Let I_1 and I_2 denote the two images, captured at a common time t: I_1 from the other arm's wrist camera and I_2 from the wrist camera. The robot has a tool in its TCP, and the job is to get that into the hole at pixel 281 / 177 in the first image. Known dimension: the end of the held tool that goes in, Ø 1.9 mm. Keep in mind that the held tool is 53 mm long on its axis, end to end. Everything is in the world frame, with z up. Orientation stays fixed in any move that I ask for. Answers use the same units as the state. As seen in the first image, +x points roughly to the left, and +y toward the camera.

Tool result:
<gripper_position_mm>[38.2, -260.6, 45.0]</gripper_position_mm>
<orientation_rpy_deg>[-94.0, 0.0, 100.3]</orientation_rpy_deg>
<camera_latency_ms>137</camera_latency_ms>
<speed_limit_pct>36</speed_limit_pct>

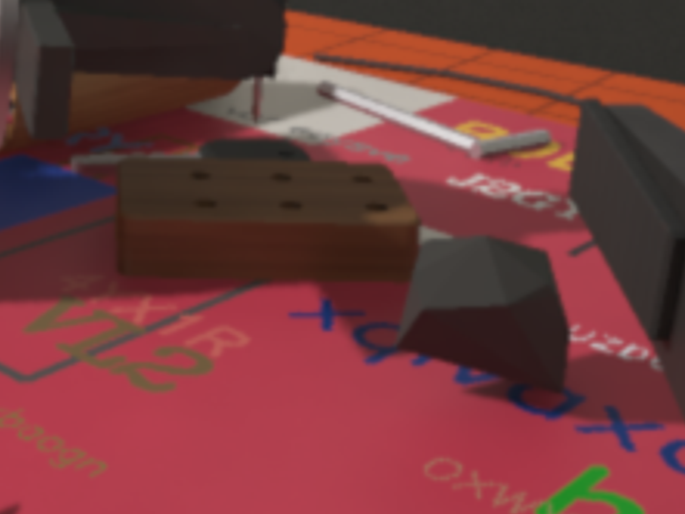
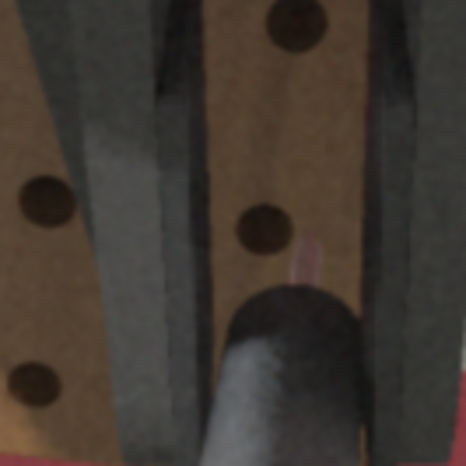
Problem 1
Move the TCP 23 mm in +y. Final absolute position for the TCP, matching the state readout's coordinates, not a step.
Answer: [38.2, -237.6, 45.0]
